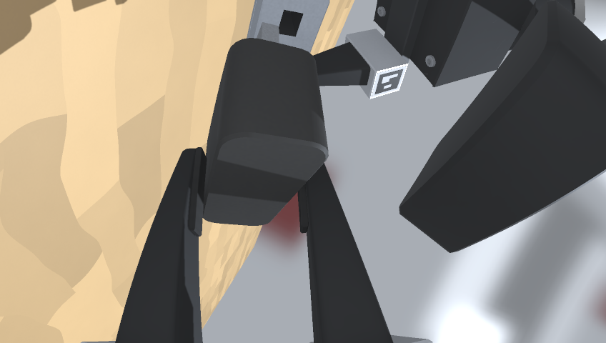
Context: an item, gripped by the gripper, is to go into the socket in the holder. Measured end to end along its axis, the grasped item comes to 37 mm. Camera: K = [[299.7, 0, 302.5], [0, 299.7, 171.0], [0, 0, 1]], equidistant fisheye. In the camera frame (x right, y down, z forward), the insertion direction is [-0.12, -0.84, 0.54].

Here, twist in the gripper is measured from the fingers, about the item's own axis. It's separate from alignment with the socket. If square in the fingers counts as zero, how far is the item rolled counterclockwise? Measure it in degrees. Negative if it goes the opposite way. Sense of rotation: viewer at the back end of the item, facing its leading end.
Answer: -19

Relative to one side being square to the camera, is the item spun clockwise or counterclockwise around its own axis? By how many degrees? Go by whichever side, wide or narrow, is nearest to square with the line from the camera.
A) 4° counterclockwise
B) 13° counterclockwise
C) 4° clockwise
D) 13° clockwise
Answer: D

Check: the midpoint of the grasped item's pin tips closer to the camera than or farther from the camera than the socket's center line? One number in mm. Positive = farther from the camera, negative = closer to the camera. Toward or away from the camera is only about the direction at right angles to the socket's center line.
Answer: -3

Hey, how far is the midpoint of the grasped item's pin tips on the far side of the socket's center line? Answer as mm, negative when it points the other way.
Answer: -3

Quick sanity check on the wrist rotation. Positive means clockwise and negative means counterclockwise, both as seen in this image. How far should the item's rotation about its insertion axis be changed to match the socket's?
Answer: -5°

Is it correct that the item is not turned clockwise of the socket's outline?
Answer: No

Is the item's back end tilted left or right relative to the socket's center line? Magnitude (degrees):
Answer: Left, 3°

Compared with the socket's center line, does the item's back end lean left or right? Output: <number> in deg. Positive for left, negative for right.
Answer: +3

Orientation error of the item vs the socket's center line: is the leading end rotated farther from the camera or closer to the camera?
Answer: Closer

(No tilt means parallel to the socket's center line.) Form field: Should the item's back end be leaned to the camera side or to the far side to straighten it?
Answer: The back end should be leaned 5° to the camera side.
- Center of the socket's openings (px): (280, 55)
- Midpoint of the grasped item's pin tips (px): (254, 64)
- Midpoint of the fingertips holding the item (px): (249, 150)
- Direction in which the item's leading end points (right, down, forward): [-0.07, -0.89, 0.46]
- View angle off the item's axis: 42°
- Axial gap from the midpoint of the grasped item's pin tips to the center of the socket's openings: 7 mm
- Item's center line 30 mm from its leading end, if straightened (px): (257, 155)
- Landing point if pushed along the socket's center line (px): (254, 50)
